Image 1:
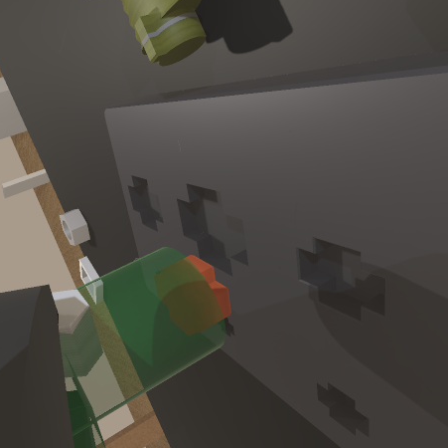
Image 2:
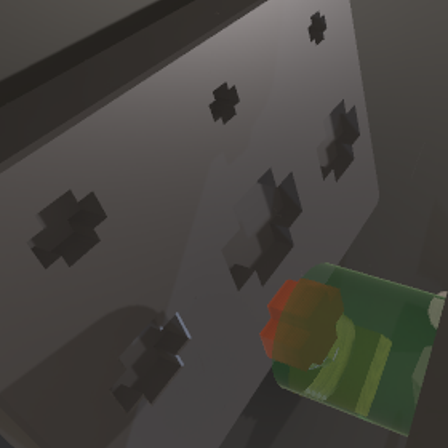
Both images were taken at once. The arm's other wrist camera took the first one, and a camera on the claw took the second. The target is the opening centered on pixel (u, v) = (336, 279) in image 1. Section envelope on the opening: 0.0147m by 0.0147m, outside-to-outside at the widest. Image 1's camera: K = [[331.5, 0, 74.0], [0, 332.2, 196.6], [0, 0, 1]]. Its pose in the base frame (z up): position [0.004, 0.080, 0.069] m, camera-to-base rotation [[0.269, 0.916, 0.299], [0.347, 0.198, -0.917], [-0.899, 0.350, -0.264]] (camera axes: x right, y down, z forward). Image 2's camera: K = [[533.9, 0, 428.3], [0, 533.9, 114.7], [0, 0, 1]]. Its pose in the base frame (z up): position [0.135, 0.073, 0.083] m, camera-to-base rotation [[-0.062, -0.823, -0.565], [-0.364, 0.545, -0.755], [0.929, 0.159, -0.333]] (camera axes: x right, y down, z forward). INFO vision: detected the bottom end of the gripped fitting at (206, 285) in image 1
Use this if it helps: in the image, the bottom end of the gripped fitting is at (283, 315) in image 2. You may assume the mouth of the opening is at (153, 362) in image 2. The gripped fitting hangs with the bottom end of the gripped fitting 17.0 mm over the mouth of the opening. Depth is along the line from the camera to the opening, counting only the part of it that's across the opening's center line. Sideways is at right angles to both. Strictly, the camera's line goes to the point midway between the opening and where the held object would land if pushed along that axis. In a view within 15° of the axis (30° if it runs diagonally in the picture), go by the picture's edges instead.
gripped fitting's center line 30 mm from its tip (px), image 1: (82, 351)
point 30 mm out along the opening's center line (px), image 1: (209, 356)
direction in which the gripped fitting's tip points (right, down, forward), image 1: [0.90, -0.35, 0.26]
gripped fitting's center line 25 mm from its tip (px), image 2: (408, 357)
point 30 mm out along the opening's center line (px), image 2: (299, 422)
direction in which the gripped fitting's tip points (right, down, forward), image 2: [-0.93, -0.16, 0.33]
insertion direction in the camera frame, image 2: [-0.93, -0.16, 0.33]
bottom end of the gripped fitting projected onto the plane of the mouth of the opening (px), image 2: (210, 290)
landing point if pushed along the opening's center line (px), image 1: (265, 254)
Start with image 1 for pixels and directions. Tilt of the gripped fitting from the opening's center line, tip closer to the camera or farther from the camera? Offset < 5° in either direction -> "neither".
neither
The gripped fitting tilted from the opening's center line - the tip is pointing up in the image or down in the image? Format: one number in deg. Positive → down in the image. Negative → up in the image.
0
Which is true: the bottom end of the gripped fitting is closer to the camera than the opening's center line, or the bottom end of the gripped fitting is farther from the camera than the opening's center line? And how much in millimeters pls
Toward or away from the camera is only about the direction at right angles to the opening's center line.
farther, 11.0 mm
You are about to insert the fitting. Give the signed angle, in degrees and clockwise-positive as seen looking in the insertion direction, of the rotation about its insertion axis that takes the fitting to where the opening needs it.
-2°
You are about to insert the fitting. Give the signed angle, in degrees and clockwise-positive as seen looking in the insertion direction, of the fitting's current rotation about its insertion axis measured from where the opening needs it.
+2°
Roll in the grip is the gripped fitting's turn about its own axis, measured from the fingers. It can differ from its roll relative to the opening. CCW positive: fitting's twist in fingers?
+10°
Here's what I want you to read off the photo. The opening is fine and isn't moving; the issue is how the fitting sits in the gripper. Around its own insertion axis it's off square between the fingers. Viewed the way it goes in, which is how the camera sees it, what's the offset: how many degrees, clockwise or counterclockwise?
10 degrees counterclockwise
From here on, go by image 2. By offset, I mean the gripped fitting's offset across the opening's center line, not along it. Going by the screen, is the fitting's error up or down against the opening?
The error is up on the screen.
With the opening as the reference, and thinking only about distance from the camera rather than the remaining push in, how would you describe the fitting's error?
Further from the camera than the target
